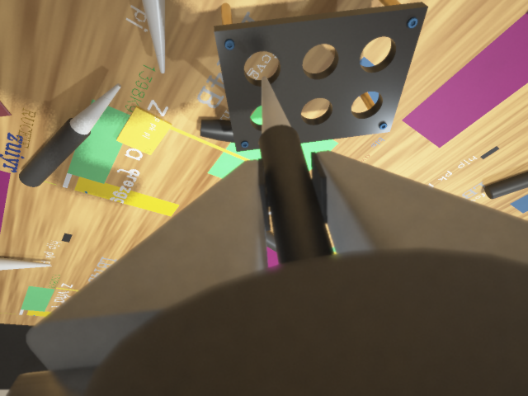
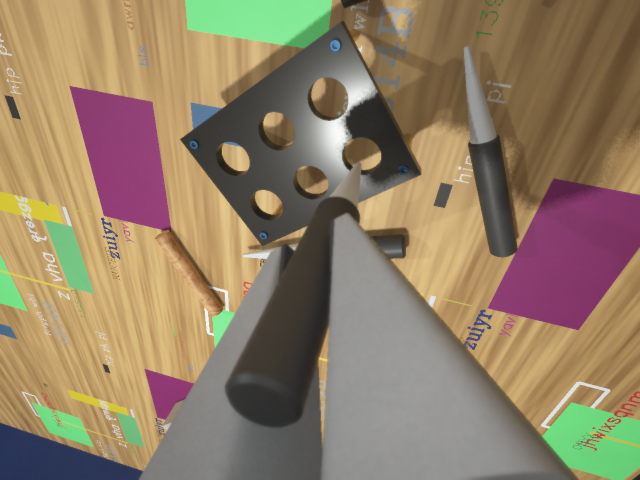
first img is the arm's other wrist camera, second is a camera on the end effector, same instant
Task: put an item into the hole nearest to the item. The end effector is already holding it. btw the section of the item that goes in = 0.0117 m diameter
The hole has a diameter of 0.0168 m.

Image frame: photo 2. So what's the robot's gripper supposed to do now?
It's lined up and straight, so guide it straight in.
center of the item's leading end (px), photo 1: (264, 78)
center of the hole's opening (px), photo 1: (262, 69)
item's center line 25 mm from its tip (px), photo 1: (272, 112)
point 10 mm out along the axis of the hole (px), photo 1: (265, 81)
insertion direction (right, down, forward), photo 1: [-0.13, -0.75, 0.65]
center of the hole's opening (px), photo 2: (361, 156)
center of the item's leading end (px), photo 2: (358, 164)
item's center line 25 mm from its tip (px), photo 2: (347, 192)
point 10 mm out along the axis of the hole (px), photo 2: (357, 165)
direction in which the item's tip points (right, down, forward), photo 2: [0.23, -0.53, 0.82]
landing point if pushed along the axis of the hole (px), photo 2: (361, 157)
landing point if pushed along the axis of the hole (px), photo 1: (262, 69)
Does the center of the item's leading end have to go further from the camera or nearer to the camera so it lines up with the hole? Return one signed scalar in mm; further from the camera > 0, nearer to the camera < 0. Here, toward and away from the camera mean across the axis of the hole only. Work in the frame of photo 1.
0
